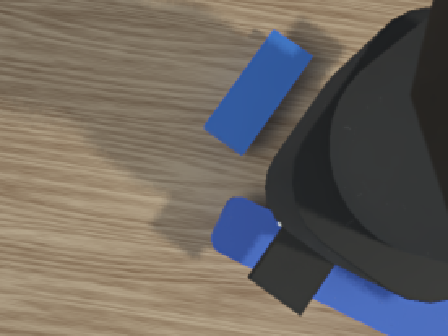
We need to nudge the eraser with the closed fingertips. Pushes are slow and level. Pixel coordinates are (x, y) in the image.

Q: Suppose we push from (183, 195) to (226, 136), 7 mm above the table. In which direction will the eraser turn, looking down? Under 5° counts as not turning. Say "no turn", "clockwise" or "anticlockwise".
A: no turn

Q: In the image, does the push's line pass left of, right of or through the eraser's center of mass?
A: Through it

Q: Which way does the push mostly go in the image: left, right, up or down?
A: up
